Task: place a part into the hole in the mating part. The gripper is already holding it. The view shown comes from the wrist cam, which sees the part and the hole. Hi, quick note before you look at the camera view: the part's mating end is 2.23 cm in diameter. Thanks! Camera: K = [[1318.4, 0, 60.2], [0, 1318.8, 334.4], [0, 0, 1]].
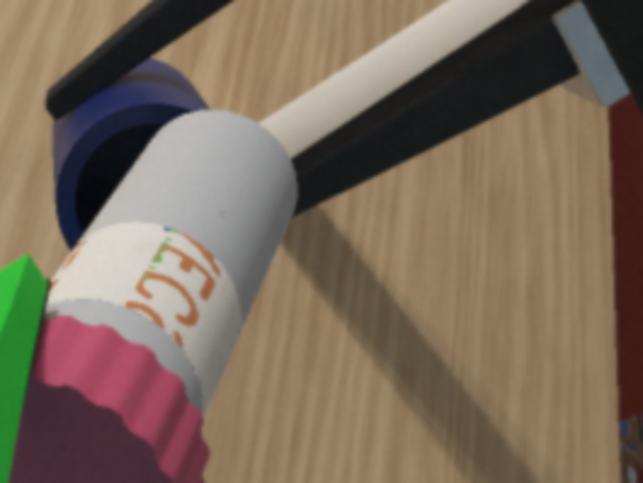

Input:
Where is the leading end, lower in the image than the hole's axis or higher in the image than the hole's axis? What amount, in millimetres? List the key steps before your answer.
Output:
Leading end at (219, 182), hole at (152, 200)
Gap along the axis ≈ 11.4 mm
Pushed straight in, it lands at (209, 164)
Its miss has a component of 35.8 px toward the top of the picture
Scale that way ≈ 6.58 px/mm
Offset = 35.8 / 6.58 = 5.4 mm
Answer: Higher, 5.4 mm

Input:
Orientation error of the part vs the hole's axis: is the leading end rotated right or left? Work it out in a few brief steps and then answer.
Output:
Leading end at (219, 182)
50 mm back along its center line: (114, 367)
If it were straight, that would be at (281, 293)
The difference has a component of 159.9 px left
At about 9.32 px/mm, that's 159.9 / 9.32 = 17.2 mm
Its rear end leans asin(17.2 / 50) = 20° that way, so its leading end points right
Answer: Right

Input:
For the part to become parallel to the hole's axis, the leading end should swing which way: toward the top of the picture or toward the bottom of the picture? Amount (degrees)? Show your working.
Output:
Leading end at (219, 182)
50 mm back along its center line: (114, 367)
If it were straight, that would be at (281, 293)
The difference has a component of 85.0 px toward the bottom of the picture
At about 8.79 px/mm, that's 85.0 / 8.79 = 9.7 mm
Its rear end leans asin(9.7 / 50) = 11° that way, so its leading end points toward the top of the picture
Answer: Down, 11°

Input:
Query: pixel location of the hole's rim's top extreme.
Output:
(154, 123)

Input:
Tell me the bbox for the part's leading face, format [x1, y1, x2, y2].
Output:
[150, 115, 290, 246]

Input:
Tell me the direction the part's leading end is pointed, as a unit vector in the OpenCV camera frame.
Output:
[0.33, -0.50, 0.80]

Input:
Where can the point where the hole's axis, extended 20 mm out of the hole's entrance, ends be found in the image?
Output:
(164, 237)

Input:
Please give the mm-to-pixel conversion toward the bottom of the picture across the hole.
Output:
6.5

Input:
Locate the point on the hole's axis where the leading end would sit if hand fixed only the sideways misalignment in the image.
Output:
(159, 220)
